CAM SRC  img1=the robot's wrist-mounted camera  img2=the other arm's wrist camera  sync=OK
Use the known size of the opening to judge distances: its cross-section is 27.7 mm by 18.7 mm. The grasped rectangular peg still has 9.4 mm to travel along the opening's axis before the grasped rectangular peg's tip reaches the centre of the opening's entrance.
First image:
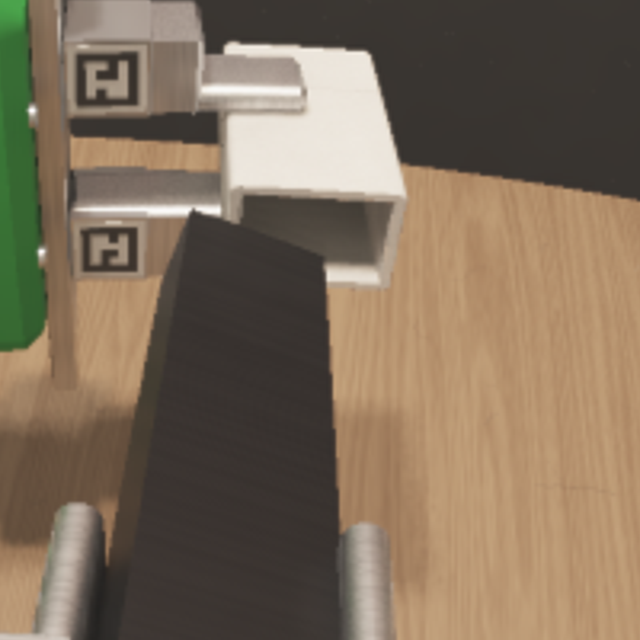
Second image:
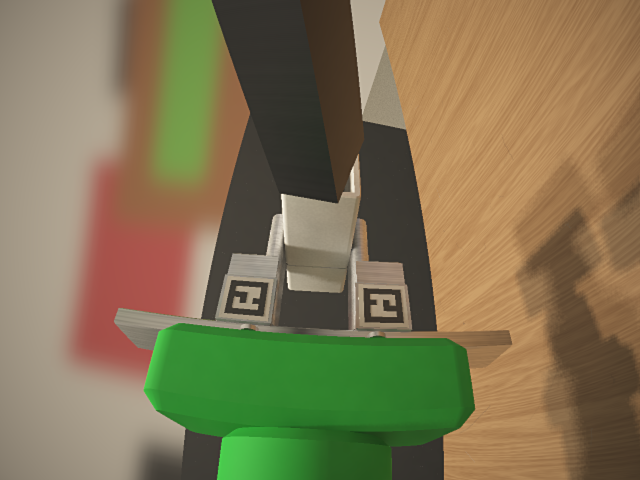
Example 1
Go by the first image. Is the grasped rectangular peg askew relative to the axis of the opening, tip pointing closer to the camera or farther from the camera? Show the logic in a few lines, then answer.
Tip at (241, 269)
50 mm back along its center line: (229, 431)
If it were straight, that would be at (251, 479)
The difference has a component of 44.6 px closer to the camera
At about 4.56 px/mm, that's 44.6 / 4.56 = 9.8 mm
Its back end leans asin(9.8 / 50) = 11° that way, so its tip points farther from the camera
So: farther
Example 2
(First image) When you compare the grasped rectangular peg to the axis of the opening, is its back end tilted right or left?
left
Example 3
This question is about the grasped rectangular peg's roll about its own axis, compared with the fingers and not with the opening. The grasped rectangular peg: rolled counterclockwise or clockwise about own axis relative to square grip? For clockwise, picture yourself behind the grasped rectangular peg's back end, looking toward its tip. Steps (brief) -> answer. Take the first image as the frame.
Across its tip, its midline runs from (175, 245) to (306, 292)
Square in the fingers, that would run from (171, 264) to (312, 274)
So it's rolled about 18° clockwise
So: clockwise
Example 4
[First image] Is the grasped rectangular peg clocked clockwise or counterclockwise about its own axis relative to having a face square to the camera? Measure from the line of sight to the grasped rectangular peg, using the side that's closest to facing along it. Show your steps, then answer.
Across its tip, its midline runs from (175, 245) to (306, 292)
Square to the camera, that would run from (171, 264) to (312, 274)
So it's rolled about 18° clockwise
So: clockwise
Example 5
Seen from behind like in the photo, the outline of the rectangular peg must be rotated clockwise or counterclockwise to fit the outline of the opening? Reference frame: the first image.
counterclockwise
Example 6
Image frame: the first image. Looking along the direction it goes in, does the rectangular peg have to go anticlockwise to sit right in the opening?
Yes
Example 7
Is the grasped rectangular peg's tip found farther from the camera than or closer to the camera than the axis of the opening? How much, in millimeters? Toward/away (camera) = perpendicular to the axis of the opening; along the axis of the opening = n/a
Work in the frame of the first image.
1.8 mm closer
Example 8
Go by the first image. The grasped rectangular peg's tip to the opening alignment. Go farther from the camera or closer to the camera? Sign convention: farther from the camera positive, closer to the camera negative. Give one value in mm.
1.8
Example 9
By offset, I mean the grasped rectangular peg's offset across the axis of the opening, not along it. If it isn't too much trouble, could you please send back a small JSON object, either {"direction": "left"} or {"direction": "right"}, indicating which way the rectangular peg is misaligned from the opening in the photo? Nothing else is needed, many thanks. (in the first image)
{"direction": "left"}
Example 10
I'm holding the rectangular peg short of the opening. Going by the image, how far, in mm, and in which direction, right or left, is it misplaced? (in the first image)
13.5 mm, left
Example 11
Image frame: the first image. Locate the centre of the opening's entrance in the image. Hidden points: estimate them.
(313, 239)
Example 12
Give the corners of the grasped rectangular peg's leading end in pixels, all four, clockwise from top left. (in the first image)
(191, 207), (324, 256), (289, 327), (160, 282)
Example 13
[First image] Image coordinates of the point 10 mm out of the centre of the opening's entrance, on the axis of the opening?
(317, 272)
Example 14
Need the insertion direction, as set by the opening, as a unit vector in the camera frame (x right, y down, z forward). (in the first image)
[-0.02, -0.82, 0.58]
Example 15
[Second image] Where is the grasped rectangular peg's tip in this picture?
(324, 164)
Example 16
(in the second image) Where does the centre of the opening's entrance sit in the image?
(323, 160)
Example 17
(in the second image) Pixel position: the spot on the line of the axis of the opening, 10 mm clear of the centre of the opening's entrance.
(324, 134)
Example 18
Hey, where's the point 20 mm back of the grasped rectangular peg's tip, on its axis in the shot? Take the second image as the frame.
(311, 104)
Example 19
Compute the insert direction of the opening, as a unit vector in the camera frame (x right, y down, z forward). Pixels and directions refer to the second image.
[-0.04, 0.61, 0.79]
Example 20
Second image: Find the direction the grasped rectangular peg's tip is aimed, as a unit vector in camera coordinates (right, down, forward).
[0.15, 0.55, 0.82]
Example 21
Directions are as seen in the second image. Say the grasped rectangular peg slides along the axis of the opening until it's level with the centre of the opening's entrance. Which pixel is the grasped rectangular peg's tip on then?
(322, 188)
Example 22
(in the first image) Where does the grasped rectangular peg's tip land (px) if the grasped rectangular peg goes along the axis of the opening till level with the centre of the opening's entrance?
(240, 238)
